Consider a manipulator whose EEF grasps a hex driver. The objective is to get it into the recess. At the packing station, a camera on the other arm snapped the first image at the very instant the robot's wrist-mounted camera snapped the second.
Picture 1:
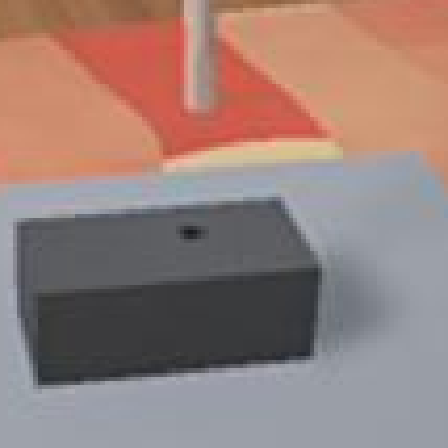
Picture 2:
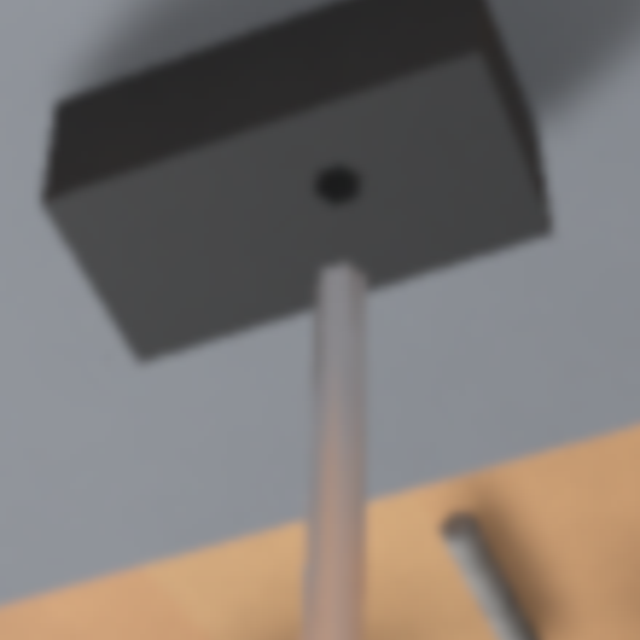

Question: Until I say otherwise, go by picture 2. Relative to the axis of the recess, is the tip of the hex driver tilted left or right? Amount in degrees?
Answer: right, 1.9 degrees
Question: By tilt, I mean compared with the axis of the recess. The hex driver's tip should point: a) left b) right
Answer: a
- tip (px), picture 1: [200, 106]
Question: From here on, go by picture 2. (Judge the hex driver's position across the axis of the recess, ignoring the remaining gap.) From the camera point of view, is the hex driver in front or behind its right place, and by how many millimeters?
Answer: In front, 4.7 mm
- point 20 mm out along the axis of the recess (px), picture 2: [341, 305]
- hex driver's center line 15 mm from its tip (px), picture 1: [200, 23]
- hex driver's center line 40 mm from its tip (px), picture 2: [334, 576]
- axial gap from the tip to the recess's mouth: 22.1 mm
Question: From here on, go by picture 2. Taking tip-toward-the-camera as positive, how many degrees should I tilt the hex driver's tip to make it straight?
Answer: 1.8 degrees
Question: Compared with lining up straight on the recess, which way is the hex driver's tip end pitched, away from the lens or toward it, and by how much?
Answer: Away from the lens, 1.8°
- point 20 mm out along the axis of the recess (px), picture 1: [197, 129]
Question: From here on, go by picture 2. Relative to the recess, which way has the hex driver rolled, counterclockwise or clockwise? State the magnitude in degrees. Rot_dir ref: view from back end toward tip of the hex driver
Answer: Unclear from this view: probably between 14.0 degrees clockwise and 21.0 degrees counterclockwise. I'd look again from closer, or from another side.
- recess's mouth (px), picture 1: [193, 232]
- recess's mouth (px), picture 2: [338, 185]
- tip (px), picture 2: [342, 282]
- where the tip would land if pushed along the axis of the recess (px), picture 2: [338, 148]
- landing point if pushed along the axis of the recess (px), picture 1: [196, 219]
